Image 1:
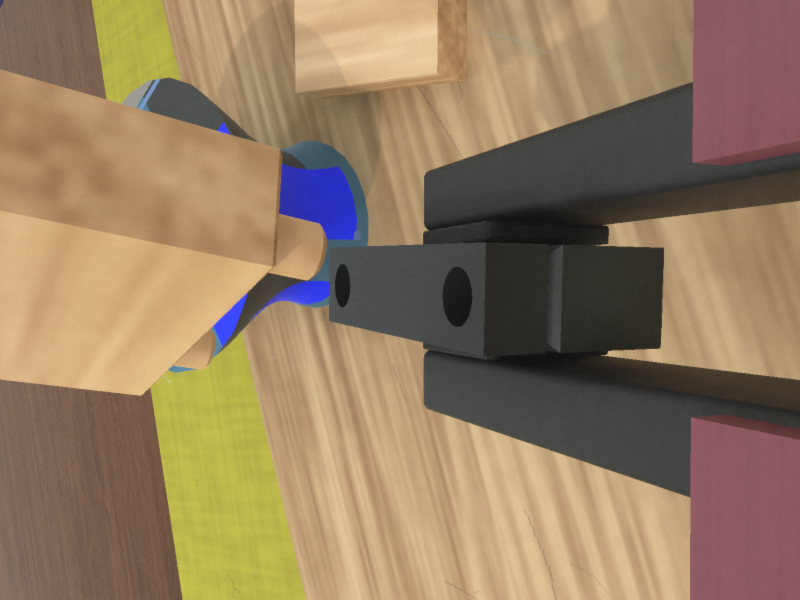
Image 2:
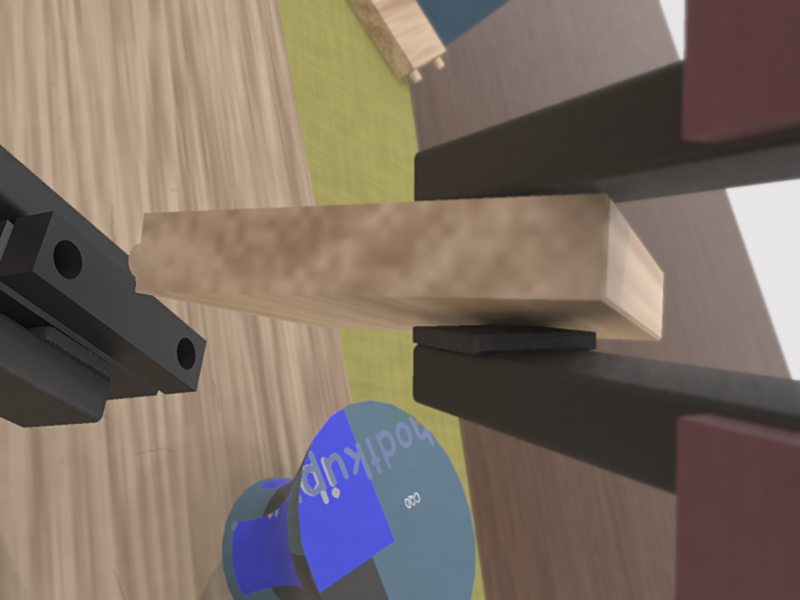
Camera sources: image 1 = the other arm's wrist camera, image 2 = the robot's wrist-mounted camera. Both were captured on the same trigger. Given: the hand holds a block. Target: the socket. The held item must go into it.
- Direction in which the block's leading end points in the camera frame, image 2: [-0.90, -0.02, 0.43]
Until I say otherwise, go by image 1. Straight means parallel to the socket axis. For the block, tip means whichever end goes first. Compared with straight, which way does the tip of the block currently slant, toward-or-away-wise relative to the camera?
Away from the camera
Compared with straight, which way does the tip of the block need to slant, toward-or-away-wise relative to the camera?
Toward the camera
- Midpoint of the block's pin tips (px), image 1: (255, 309)
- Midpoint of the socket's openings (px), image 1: (390, 290)
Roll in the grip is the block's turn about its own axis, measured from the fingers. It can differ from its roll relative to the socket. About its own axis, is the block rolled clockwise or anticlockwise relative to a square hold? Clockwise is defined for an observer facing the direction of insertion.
Clockwise
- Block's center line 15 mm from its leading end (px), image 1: (110, 283)
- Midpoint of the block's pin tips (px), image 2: (213, 279)
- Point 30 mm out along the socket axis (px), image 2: (290, 289)
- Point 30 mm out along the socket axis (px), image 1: (129, 290)
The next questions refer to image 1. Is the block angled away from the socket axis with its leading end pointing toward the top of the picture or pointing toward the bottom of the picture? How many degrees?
10.5 degrees down
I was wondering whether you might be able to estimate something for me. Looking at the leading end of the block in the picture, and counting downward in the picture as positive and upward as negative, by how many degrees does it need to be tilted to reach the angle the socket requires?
-10.5°
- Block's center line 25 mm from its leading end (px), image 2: (347, 280)
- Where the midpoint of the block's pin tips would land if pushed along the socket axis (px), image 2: (124, 292)
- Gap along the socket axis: 17.4 mm
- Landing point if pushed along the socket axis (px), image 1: (401, 307)
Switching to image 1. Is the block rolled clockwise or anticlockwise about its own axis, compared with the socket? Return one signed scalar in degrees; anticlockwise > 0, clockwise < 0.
21.9
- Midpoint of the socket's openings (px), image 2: (133, 311)
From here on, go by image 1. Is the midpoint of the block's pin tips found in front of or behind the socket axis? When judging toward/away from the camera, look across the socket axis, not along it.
In front
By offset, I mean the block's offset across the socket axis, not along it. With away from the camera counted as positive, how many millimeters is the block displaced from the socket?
-3.0 mm
